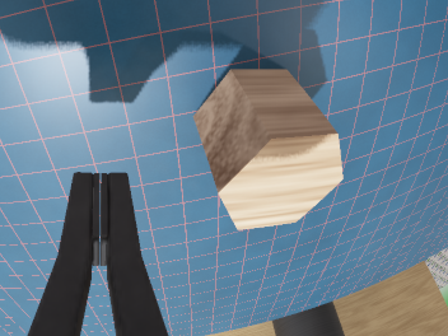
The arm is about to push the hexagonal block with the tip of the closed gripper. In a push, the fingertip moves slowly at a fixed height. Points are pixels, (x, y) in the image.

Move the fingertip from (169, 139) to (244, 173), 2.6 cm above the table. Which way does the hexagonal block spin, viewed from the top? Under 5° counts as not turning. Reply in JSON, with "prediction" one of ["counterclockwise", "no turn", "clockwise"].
{"prediction": "counterclockwise"}
